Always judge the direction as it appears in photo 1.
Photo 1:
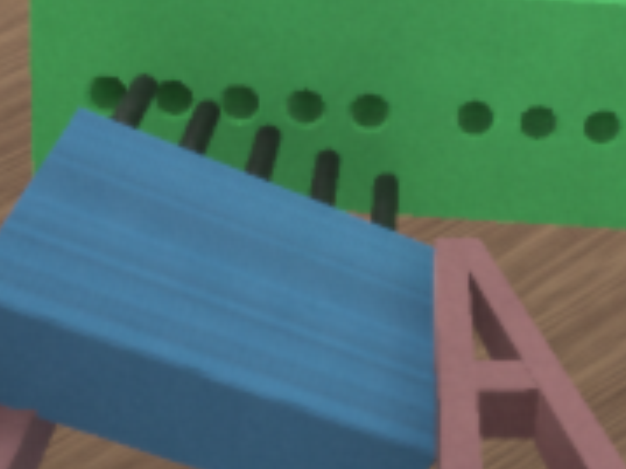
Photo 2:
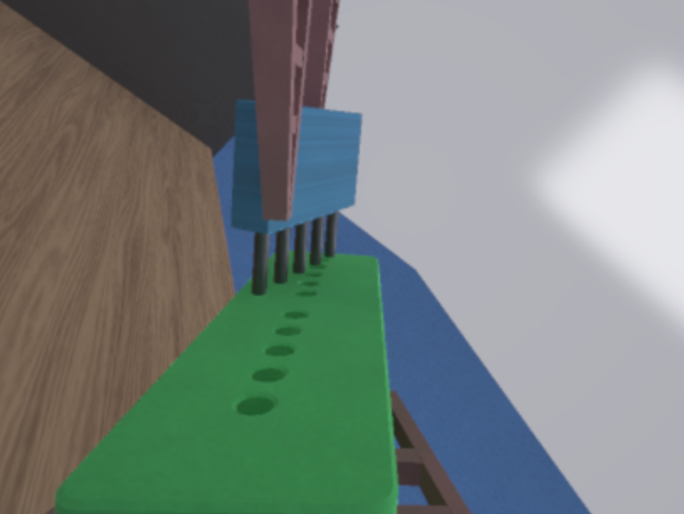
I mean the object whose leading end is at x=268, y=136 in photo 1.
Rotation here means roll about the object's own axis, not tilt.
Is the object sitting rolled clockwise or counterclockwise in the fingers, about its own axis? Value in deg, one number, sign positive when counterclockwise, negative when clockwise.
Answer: -23
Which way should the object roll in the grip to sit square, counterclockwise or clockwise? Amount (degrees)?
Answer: 23° counterclockwise
